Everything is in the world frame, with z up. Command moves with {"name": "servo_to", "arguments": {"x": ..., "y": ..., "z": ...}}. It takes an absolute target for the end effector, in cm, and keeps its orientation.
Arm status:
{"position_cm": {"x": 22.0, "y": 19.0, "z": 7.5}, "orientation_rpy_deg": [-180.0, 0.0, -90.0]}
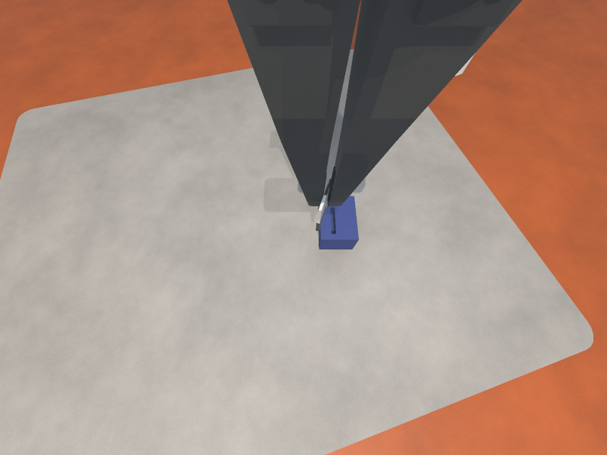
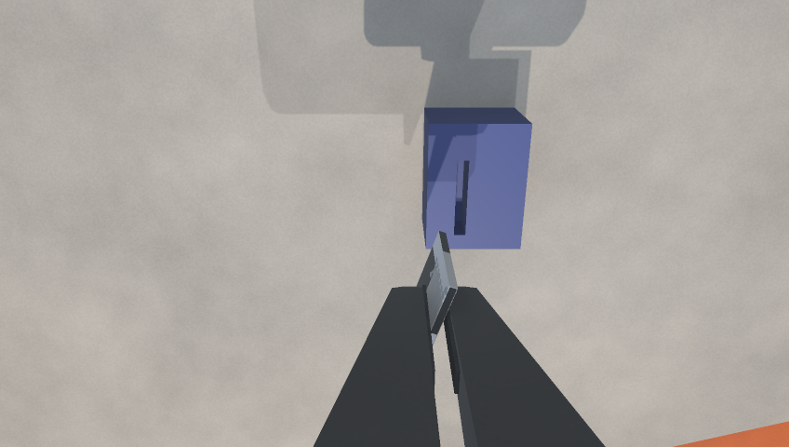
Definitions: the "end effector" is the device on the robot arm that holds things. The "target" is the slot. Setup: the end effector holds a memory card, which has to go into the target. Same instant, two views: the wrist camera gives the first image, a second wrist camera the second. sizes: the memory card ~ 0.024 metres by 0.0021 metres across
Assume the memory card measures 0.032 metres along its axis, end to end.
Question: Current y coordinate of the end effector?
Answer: 19.0 cm
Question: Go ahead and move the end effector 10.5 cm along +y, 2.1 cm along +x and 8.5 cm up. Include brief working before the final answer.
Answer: Now at {"x": 22.0, "y": 19.0, "z": 7.5}
Move by {"x": 2.1, "y": 10.5, "z": 8.5}
x: 22.0 + 2.1 = 24.1
y: 19.0 + 10.5 = 29.5
z: 7.5 + 8.5 = 16.0
Answer: {"name": "servo_to", "arguments": {"x": 24.1, "y": 29.5, "z": 16.0}}
